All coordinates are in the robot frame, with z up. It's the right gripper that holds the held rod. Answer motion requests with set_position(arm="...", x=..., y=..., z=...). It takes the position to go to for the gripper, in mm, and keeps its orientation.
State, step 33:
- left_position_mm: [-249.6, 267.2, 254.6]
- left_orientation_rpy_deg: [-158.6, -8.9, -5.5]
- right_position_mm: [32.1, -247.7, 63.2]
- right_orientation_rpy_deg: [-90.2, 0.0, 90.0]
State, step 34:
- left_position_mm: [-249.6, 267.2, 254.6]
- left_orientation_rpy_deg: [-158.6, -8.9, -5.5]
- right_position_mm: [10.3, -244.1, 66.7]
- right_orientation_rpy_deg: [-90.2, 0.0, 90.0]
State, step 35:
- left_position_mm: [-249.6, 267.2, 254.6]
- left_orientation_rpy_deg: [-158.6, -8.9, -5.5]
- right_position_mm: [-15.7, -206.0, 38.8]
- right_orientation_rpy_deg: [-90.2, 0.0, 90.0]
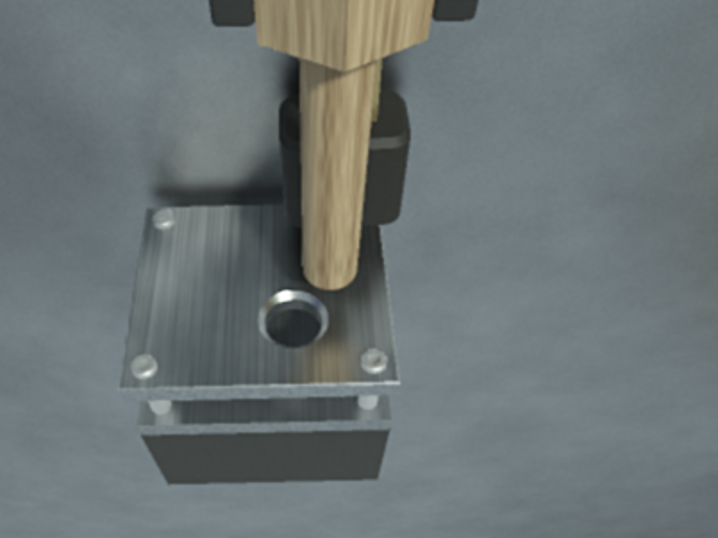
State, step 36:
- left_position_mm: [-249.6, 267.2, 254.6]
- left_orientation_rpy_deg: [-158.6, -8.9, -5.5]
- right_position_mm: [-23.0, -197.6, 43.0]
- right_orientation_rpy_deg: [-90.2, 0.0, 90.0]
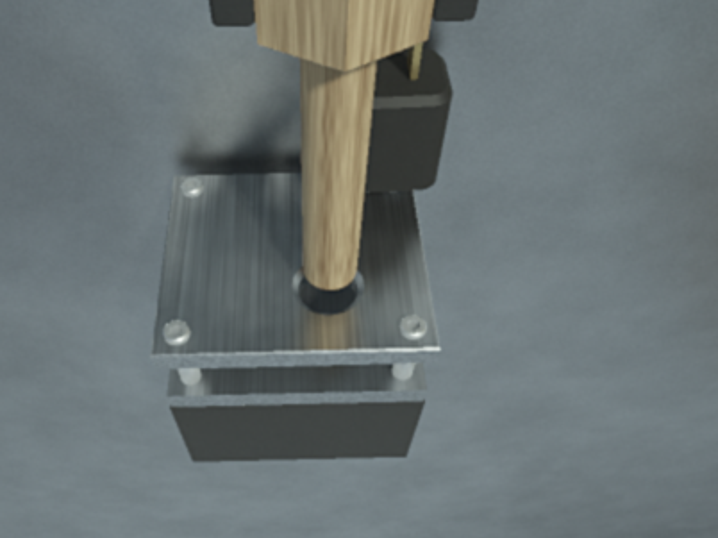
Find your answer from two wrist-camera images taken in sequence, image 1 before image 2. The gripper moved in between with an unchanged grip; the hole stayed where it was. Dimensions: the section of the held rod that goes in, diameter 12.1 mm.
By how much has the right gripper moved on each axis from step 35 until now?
[-7.3, 8.4, 4.2]
